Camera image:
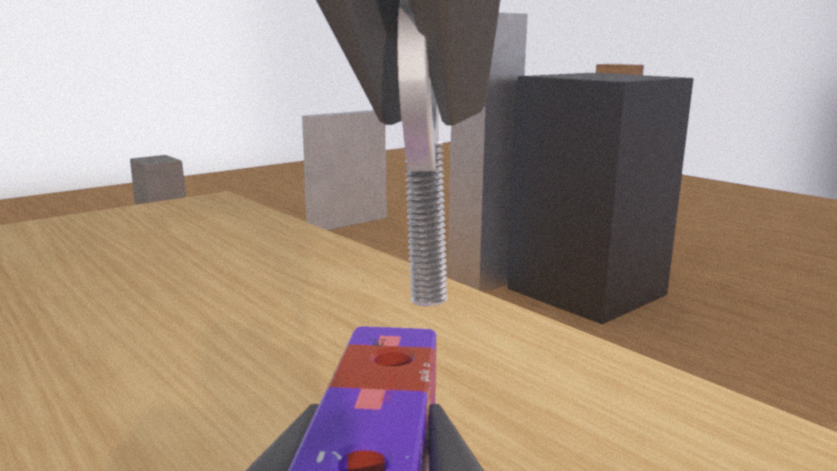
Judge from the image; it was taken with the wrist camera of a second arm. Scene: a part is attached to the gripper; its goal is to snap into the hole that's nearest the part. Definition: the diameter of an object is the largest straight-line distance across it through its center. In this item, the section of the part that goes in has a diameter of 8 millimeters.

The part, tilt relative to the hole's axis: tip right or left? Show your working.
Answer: Tip at [429, 300]
50 mm back along its center line: [420, 57]
If it were straight, that would be at [431, 57]
The difference has a component of 10.9 px left
At about 5.12 px/mm, that's 10.9 / 5.12 = 2.1 mm
Its rear end leans asin(2.1 / 50) = 2° that way, so its tip points right
Answer: Right

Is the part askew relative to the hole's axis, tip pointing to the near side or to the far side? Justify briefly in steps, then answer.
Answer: If it were straight, the part would be seen about 70° from end-on
It's seen about 72° from end-on
Its rear end leans 72 - 70 = 2° to the far side, so its tip points to the near side
Answer: Near side
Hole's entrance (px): [392, 356]
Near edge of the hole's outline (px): [392, 364]
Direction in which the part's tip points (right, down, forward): [0.04, 0.98, 0.21]
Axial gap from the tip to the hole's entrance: 13.5 mm
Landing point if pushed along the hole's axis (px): [428, 359]
